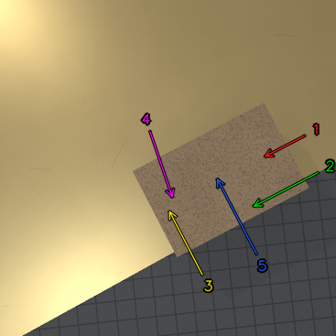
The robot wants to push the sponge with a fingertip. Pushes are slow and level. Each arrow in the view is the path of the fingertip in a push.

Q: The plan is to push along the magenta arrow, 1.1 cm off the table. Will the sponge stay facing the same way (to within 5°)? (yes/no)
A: no
